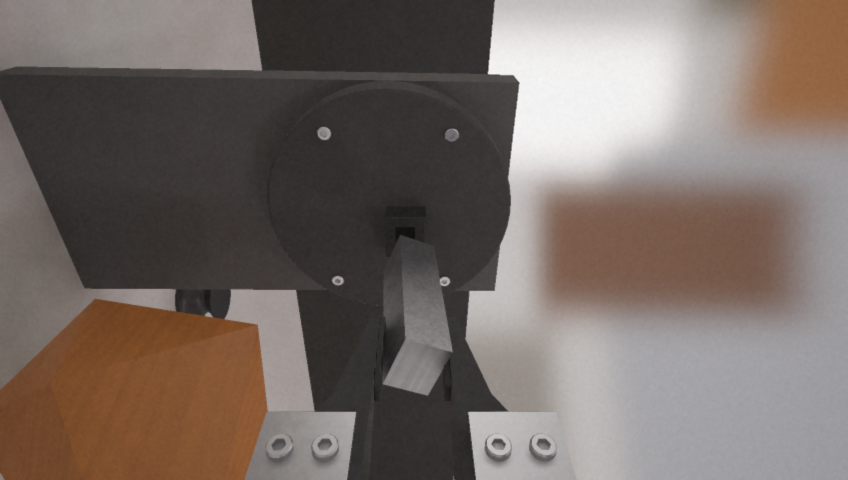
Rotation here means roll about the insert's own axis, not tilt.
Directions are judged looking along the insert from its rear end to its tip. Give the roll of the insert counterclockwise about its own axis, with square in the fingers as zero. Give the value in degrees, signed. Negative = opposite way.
-22

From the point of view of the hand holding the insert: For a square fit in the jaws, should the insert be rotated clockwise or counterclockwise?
counterclockwise
